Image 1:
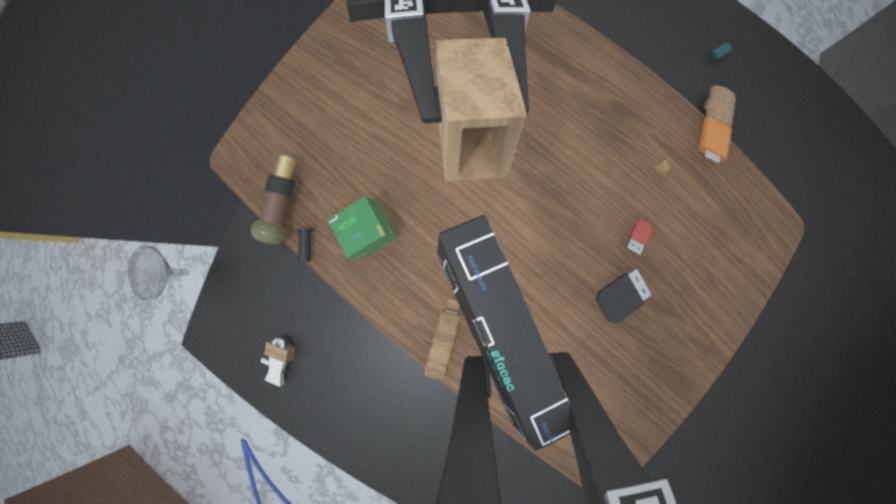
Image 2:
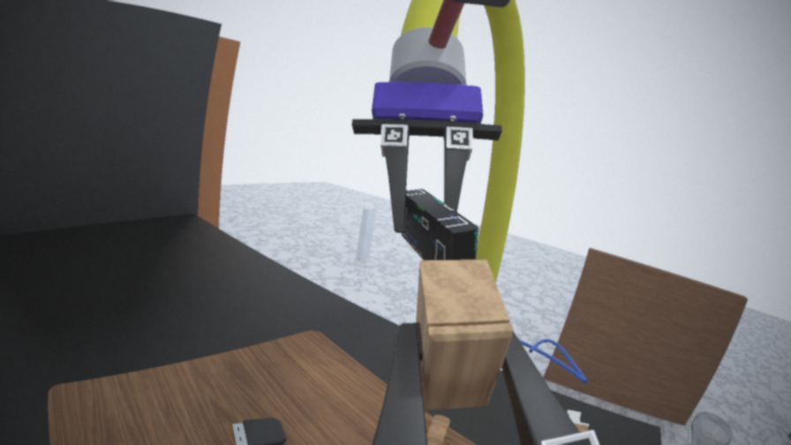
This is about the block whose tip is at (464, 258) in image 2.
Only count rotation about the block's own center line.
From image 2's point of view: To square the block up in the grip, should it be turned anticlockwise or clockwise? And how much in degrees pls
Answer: 1.9 deg clockwise
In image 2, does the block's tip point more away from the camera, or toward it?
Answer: Toward
